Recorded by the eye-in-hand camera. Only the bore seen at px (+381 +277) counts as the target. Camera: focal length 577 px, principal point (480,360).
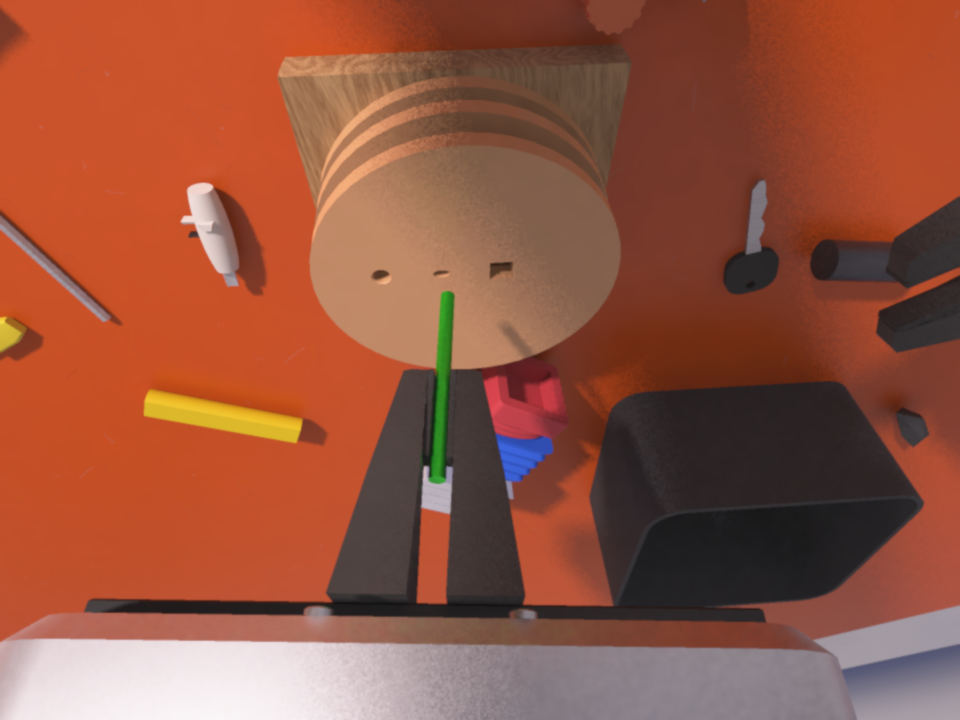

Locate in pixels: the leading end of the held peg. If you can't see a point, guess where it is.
(447,295)

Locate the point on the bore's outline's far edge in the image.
(381,283)

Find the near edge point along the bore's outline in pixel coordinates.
(381,271)

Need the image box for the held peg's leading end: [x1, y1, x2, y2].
[440, 290, 454, 300]

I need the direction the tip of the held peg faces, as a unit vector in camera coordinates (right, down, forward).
[0.01, -0.81, 0.59]

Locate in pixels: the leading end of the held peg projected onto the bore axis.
(379,312)

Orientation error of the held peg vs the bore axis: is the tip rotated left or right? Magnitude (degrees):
Right, 5°

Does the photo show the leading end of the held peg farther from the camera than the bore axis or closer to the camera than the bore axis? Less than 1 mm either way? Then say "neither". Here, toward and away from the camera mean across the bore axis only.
Closer

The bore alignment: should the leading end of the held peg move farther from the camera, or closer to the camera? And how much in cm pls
Farther, 0.78 cm
